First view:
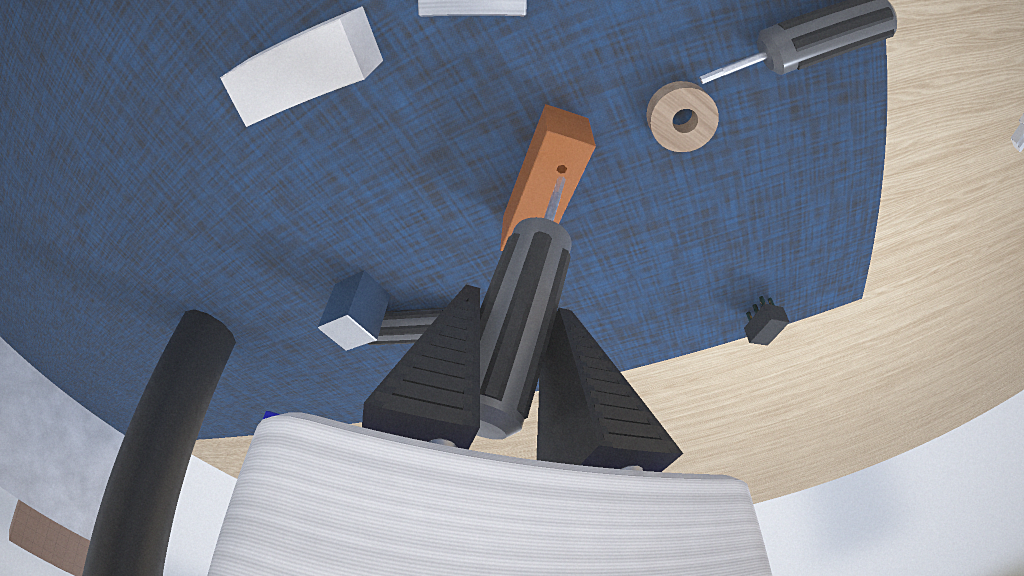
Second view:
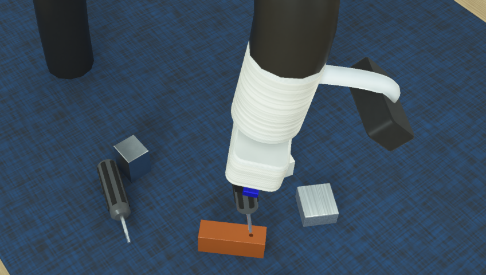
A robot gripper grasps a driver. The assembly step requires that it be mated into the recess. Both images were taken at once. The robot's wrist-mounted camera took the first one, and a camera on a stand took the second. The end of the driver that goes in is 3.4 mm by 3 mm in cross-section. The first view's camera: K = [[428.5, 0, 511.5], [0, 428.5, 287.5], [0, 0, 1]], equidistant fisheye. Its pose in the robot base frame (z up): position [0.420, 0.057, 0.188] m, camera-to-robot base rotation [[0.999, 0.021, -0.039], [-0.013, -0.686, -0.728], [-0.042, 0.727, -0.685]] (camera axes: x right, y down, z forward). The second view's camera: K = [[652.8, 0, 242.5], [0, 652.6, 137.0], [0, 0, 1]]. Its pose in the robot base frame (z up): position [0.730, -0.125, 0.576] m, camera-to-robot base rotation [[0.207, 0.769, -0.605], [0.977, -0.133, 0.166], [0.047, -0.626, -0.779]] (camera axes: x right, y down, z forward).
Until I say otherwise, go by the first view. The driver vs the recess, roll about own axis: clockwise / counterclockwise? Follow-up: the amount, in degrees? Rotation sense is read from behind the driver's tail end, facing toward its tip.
Can't tell exactly from this view: somewhere between 11 degrees clockwise and 21 degrees counterclockwise. I'd look again from closer, or from another side.
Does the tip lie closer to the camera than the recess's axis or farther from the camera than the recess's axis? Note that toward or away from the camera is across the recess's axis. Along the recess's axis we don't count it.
Farther
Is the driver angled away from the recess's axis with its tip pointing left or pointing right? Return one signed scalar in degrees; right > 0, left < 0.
14
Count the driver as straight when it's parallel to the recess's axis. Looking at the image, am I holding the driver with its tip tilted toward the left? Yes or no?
No
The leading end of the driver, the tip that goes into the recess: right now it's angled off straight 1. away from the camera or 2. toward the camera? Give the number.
2
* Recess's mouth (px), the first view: (561, 169)
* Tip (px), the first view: (561, 179)
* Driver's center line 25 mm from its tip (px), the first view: (547, 222)
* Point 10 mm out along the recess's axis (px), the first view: (563, 183)
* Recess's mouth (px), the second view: (251, 235)
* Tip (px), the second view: (250, 231)
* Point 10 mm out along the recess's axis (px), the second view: (251, 229)
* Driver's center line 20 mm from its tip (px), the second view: (248, 216)
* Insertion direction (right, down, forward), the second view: [-0.05, 0.63, 0.78]
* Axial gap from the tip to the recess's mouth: 5.9 mm
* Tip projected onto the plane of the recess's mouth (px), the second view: (250, 234)
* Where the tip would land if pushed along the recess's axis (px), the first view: (560, 171)
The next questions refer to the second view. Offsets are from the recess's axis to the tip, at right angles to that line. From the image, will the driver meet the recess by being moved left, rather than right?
No
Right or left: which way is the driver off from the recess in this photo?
It's off to the left.
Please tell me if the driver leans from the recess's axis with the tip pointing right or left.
Right
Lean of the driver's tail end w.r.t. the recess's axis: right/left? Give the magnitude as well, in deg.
9 degrees left
